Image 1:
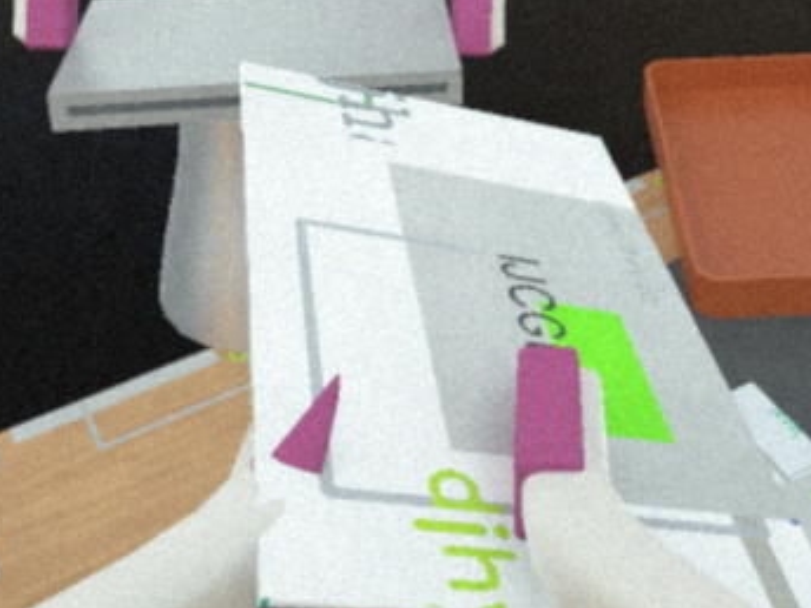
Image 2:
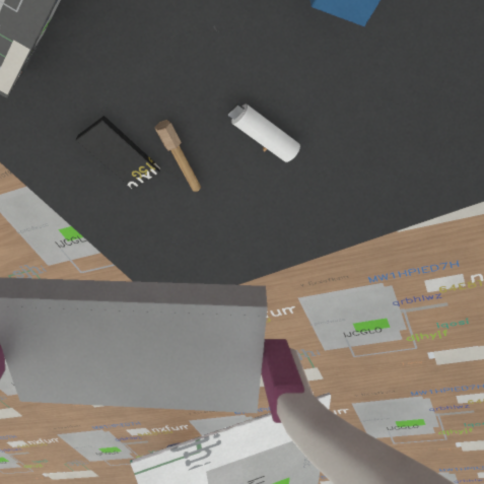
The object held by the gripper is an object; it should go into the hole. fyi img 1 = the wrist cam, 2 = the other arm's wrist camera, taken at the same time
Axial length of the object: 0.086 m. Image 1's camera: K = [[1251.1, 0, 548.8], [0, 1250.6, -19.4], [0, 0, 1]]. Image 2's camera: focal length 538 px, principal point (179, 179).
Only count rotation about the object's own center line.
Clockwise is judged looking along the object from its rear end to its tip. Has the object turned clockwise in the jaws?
Yes
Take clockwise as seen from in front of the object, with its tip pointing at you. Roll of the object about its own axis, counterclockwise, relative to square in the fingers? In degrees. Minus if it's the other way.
21
